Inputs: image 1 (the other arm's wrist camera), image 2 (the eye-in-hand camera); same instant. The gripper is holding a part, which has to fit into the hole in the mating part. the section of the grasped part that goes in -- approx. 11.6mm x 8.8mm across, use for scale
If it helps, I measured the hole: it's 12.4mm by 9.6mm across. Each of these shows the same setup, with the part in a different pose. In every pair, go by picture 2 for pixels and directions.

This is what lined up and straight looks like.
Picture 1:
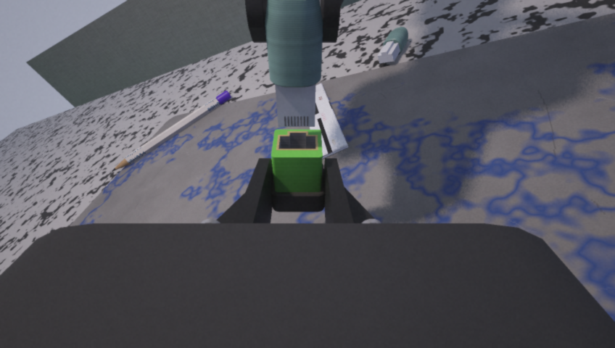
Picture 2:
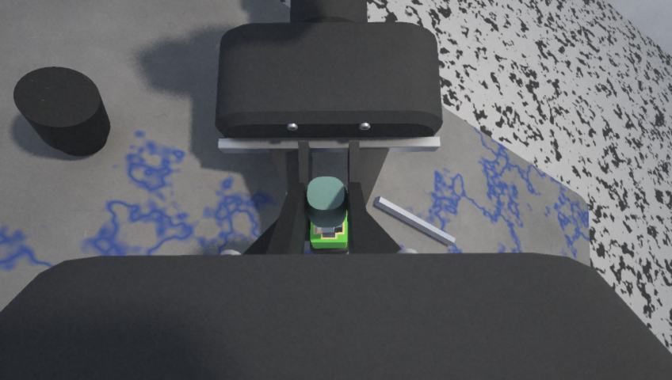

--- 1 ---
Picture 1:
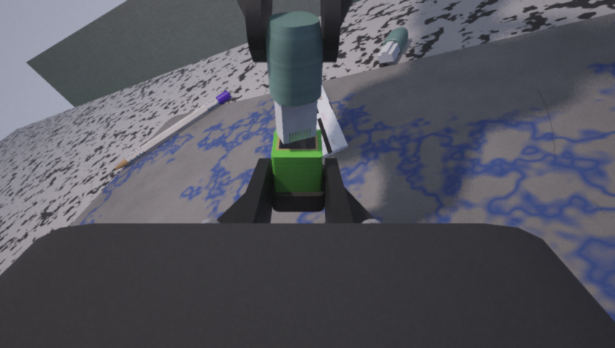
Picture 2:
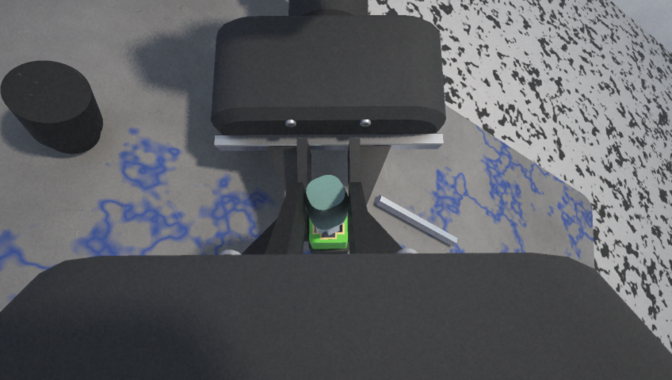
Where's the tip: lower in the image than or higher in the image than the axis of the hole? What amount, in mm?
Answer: Higher, 0.3 mm
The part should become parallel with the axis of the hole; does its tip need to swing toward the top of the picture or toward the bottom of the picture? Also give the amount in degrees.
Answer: Up, 2°

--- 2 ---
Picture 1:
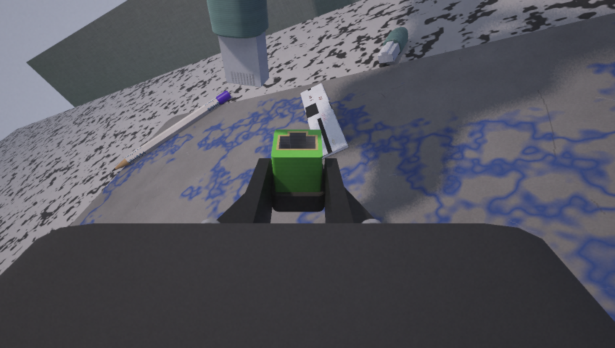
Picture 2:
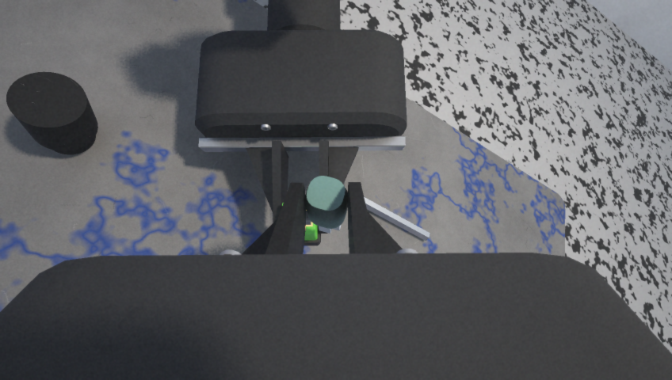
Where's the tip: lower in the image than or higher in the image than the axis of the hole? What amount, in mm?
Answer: Lower, 6.2 mm
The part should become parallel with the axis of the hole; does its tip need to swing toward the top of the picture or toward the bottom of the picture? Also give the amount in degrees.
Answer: 0°

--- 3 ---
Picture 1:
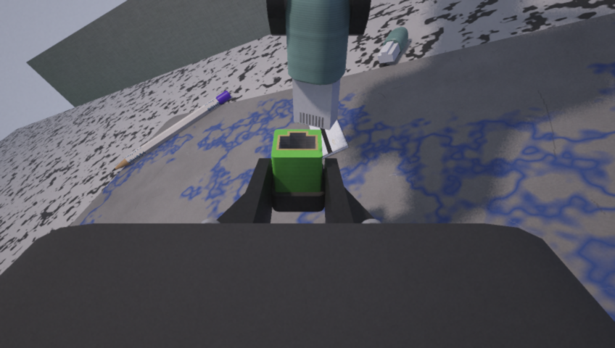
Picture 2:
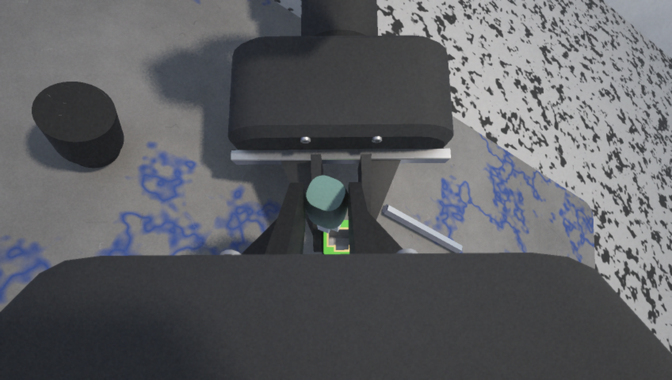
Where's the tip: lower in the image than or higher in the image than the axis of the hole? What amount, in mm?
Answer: Higher, 5.1 mm
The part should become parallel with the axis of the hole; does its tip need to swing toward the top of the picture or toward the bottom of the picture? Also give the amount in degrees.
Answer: 0°

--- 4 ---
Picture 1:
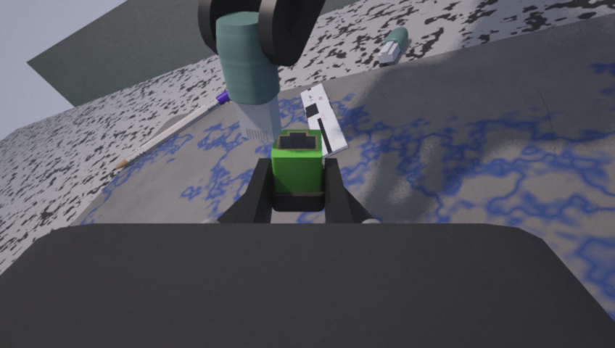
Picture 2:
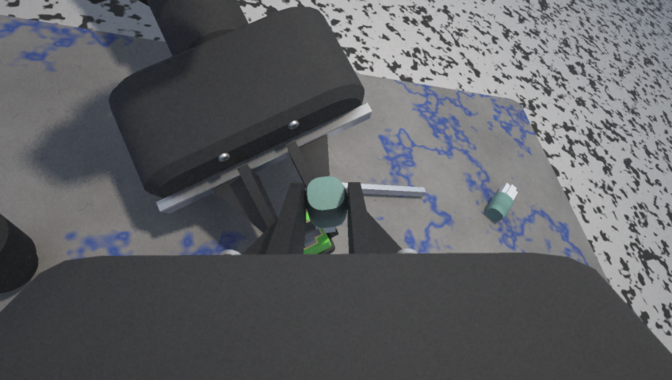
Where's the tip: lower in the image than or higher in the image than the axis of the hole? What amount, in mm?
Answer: Higher, 5.0 mm
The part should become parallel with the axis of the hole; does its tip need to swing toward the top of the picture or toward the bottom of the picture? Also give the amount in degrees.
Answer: Up, 1°
